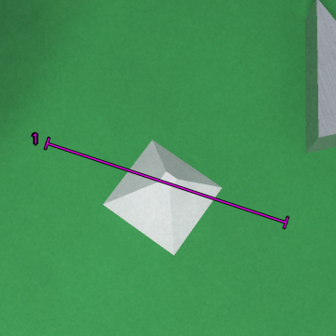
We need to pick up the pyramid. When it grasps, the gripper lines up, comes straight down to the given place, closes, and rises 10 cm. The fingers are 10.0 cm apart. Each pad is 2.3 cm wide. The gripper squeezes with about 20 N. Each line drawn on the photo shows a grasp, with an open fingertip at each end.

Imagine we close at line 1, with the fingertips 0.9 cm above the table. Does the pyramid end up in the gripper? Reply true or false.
false
